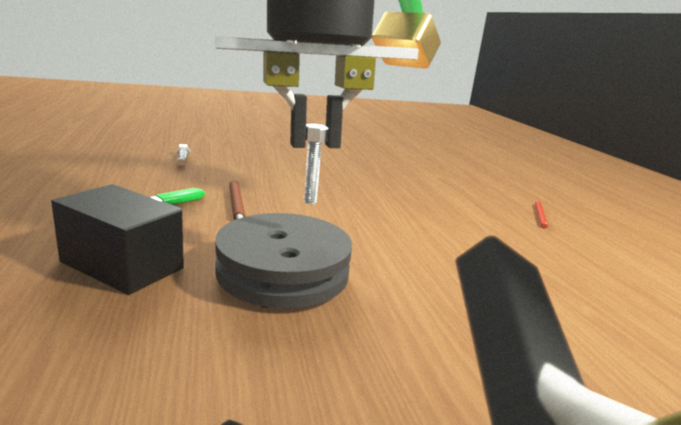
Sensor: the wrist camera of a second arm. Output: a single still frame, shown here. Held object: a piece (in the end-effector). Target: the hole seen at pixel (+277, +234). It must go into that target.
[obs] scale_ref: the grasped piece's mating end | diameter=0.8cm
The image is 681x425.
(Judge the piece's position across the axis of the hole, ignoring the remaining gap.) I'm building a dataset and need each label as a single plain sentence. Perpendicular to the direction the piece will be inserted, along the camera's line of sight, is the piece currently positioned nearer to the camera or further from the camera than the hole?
It is positioned further from the camera.

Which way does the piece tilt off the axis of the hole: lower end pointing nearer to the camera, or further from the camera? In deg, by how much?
nearer, 0.9°

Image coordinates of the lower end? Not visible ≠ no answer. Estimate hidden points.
[310, 202]

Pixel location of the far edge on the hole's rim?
[277, 231]

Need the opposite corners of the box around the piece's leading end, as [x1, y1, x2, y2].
[303, 200, 316, 204]

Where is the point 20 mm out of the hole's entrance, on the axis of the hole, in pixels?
[279, 204]

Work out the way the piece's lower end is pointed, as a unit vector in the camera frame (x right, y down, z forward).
[-0.10, 0.93, 0.35]

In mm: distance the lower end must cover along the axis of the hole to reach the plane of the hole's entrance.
21 mm

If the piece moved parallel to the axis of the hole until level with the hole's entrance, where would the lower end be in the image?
[307, 233]

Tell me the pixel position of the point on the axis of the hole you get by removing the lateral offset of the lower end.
[279, 202]

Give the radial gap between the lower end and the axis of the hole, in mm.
19 mm
